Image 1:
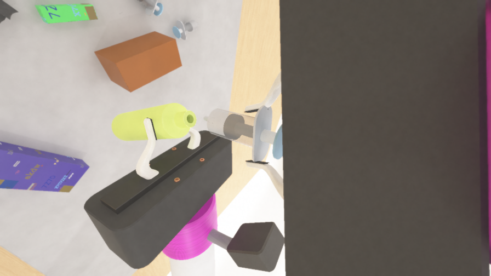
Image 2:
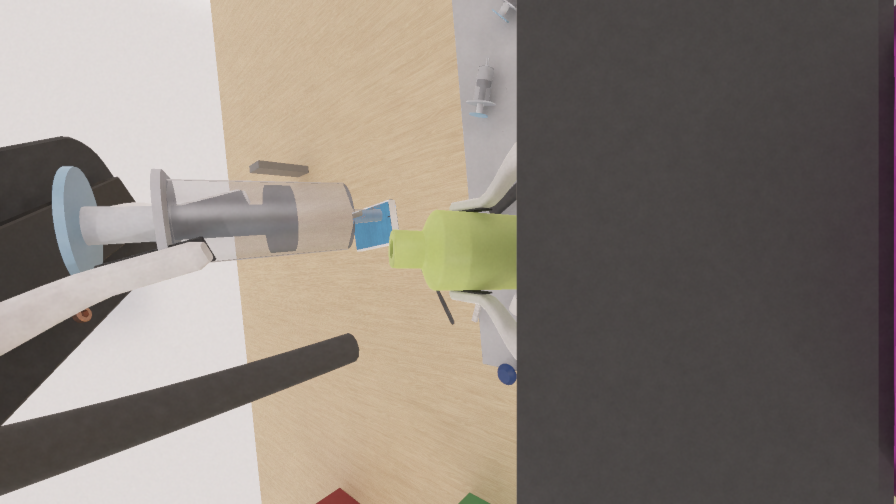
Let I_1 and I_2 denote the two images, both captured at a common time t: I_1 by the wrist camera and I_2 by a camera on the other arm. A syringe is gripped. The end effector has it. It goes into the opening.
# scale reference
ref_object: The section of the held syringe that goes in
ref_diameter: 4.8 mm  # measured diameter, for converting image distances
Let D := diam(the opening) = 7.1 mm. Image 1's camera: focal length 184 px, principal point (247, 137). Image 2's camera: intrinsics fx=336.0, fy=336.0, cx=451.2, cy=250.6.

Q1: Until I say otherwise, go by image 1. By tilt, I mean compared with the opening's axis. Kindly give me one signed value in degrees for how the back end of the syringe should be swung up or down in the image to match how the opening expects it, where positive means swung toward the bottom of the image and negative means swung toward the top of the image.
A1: -17°

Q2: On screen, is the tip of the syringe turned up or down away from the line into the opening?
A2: up

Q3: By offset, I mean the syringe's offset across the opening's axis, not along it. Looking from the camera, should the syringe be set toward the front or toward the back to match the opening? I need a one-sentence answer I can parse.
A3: It should be set toward the front.
